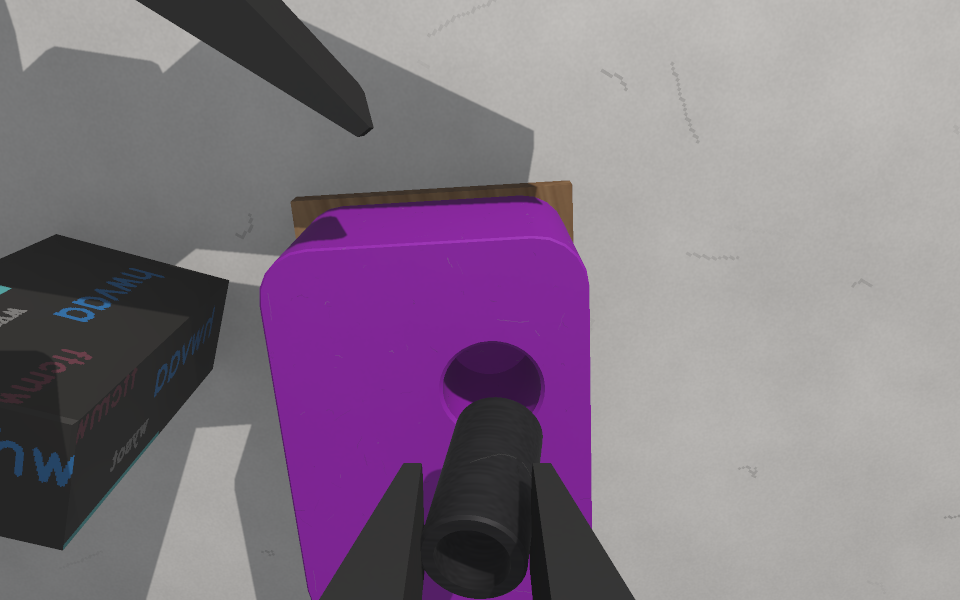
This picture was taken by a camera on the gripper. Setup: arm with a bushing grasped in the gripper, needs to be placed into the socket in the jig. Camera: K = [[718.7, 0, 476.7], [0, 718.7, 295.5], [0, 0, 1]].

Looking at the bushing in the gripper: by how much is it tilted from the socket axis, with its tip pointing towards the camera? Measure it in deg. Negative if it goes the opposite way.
6
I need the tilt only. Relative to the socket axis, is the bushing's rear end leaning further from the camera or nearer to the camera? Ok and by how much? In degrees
Further, 6°
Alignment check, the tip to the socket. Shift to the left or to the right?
Left
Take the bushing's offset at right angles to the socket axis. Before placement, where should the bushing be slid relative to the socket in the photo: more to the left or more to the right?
It should be slid more to the left.
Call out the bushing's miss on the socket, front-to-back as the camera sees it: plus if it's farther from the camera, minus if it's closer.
+1.9 mm
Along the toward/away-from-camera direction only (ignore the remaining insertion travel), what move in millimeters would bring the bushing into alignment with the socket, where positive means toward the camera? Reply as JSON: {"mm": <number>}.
{"mm": 1.9}
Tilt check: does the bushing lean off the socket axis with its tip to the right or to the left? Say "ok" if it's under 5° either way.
Right
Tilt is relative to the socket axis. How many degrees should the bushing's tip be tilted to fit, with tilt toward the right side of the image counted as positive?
-9°
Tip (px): (498, 434)
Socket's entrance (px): (491, 390)
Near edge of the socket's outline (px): (489, 344)
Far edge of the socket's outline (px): (494, 433)
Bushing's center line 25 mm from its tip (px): (475, 542)
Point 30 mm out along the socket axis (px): (495, 482)
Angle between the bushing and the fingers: 10°
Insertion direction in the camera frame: [0.00, -0.32, 0.95]
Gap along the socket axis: 13.1 mm
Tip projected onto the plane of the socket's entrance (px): (496, 398)
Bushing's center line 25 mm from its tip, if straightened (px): (503, 527)
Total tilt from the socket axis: 11°
